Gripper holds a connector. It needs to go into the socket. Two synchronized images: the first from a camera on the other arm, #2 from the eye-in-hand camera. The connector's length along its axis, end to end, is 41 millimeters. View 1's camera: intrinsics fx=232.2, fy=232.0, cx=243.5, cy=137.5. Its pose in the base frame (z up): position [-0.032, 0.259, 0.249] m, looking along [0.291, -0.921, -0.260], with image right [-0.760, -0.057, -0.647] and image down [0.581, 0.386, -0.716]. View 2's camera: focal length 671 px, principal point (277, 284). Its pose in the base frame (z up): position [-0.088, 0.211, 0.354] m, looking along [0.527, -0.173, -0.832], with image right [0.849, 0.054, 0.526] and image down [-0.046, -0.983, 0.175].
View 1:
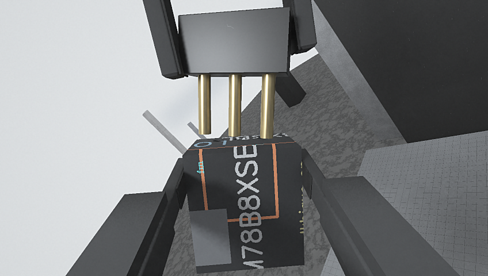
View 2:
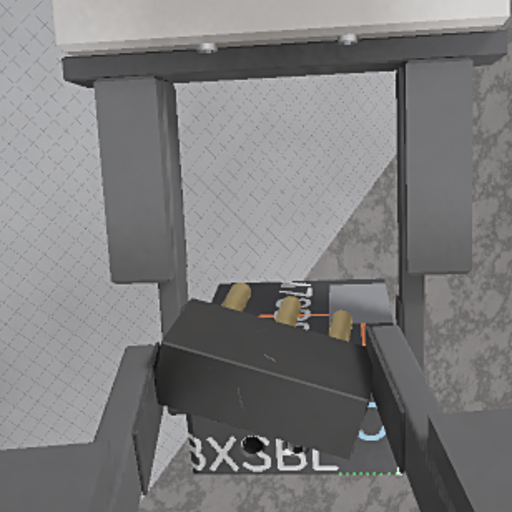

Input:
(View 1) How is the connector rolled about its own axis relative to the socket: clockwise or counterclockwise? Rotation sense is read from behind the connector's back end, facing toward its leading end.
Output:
clockwise

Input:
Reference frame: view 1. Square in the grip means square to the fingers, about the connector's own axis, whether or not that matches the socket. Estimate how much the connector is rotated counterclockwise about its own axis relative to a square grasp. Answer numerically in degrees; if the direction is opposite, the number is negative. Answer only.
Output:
-16

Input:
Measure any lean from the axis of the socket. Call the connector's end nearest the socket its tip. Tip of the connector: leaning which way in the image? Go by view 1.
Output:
Left

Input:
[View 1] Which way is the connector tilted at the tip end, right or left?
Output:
Left

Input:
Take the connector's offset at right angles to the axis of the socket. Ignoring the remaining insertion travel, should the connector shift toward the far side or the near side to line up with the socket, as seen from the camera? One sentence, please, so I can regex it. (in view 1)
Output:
It should shift toward the far side.

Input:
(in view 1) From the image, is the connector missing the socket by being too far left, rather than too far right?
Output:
Yes
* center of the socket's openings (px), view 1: (239, 138)
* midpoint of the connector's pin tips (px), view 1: (234, 135)
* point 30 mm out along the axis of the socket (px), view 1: (235, 85)
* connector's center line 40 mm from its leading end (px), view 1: (236, 20)
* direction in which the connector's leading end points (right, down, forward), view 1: [-0.02, 0.99, 0.17]
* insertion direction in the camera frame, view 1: [0.07, 0.98, 0.18]
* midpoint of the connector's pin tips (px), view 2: (291, 305)
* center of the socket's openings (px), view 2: (296, 446)
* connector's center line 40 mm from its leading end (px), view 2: (257, 399)
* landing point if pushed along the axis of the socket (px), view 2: (293, 289)
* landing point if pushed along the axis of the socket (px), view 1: (236, 161)
